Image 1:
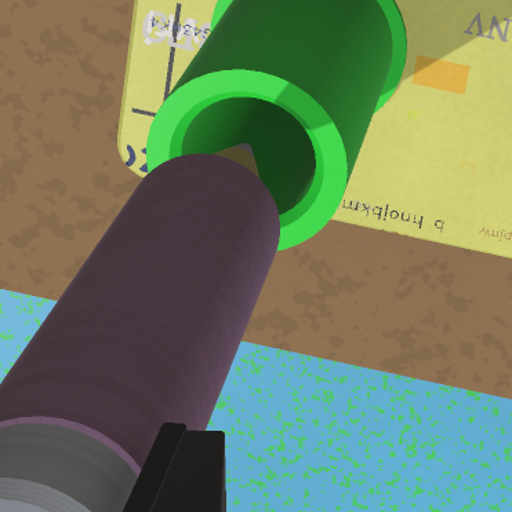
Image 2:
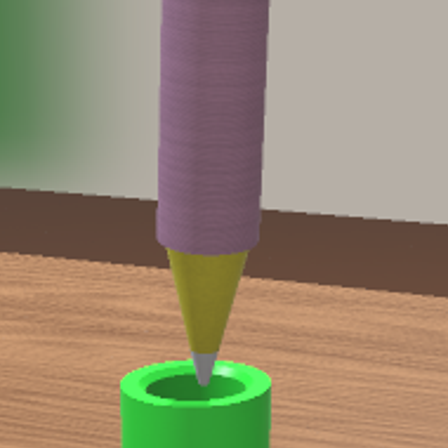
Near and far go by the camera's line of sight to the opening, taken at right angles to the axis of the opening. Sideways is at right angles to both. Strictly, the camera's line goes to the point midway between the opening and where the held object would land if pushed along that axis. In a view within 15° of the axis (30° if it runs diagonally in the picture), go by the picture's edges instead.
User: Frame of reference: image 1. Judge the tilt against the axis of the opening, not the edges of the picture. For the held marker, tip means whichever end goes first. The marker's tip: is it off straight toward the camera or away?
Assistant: Away, by 8°.
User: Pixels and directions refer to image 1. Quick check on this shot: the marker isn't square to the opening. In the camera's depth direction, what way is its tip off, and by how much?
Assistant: Away from the camera, 8°
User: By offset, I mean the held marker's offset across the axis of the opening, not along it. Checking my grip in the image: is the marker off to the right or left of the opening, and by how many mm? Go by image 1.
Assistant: Left, 1 mm
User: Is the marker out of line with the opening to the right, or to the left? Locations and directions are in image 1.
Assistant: left
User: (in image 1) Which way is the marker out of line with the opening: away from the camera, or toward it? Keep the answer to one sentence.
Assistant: It is out of line toward the camera.
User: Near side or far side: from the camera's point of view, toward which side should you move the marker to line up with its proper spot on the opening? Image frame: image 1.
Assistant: Far side
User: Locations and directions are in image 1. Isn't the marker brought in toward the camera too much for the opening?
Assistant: Yes
